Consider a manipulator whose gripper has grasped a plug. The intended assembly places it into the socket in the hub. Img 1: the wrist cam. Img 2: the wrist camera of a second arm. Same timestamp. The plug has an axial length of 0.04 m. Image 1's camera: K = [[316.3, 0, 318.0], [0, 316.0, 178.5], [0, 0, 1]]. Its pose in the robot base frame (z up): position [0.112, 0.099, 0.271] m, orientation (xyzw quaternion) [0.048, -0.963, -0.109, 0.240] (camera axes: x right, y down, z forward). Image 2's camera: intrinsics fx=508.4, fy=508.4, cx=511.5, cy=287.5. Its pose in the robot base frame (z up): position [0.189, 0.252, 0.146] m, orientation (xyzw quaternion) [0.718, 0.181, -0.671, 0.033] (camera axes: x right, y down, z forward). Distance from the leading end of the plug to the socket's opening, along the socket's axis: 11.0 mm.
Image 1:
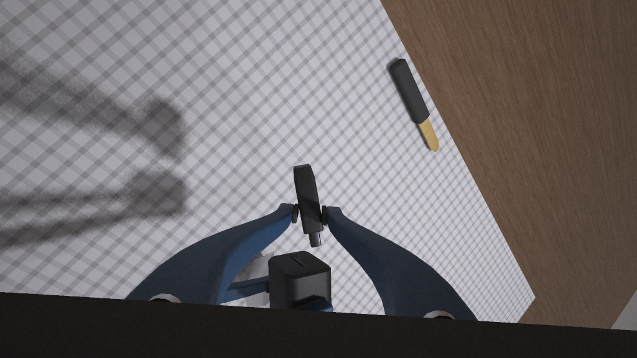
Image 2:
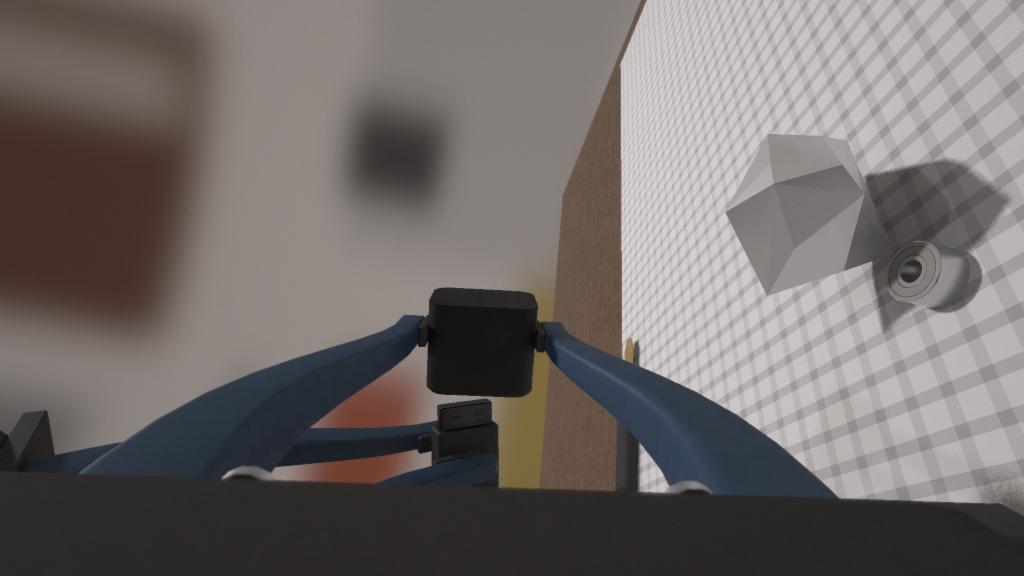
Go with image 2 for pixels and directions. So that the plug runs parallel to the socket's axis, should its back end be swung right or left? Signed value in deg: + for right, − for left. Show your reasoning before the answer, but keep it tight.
Tip at (464, 403)
10 mm back along its center line: (465, 431)
If it were straight, that would be at (463, 430)
The difference has a component of 1.7 px right
At about 2.91 px/mm, that's 1.7 / 2.91 = 0.6 mm
Its back end leans asin(0.6 / 10) = 3° that way, so its tip points left
So: -3
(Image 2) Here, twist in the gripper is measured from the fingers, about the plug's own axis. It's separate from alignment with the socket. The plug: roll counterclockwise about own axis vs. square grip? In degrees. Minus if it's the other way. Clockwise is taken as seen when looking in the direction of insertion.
5
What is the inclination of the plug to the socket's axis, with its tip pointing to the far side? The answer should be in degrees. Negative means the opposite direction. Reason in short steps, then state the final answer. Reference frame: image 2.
Tip at (464, 403)
10 mm back along its center line: (465, 431)
If it were straight, that would be at (463, 430)
The difference has a component of 1.9 px to the near side
At about 1.39 px/mm, that's 1.9 / 1.39 = 1.4 mm
Its back end leans asin(1.4 / 10) = 8° that way, so its tip points to the far side
So: 8
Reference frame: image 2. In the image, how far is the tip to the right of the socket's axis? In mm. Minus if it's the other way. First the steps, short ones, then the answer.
Tip at (464, 403), socket at (485, 380)
Gap along the axis ≈ 11.0 mm
Pushed straight in, it lands at (466, 372)
Its miss has a component of 19.5 px left
Scale that way ≈ 3.02 px/mm
Offset = 19.5 / 3.02 = 6.5 mm
So: -6.5
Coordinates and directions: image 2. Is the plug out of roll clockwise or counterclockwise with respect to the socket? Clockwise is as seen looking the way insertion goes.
Clockwise
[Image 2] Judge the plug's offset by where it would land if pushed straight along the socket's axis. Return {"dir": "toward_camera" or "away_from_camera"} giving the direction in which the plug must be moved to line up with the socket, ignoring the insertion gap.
{"dir": "toward_camera"}
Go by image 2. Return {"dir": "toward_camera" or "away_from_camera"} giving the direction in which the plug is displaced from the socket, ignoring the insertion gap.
{"dir": "away_from_camera"}
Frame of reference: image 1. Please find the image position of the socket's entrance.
(299, 260)
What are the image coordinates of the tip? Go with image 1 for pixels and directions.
(314, 241)
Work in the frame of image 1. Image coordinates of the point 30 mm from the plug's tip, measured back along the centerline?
(304, 184)
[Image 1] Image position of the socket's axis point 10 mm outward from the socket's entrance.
(299, 241)
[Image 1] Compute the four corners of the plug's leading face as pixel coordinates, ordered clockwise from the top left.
(308, 237), (318, 235), (321, 245), (311, 248)
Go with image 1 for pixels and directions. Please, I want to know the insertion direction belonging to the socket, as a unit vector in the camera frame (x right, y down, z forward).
[0.02, 0.99, 0.11]
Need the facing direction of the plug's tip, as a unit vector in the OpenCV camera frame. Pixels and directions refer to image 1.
[0.17, 0.98, 0.12]
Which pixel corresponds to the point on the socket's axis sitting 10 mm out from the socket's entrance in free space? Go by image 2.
(483, 408)
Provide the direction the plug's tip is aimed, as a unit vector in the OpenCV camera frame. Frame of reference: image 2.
[0.00, -1.00, -0.06]
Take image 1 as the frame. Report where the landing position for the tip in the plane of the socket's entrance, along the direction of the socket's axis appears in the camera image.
(315, 261)
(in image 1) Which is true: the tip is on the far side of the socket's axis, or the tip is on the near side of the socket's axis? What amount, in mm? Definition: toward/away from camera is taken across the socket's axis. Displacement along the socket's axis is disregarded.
Near side, 3.3 mm
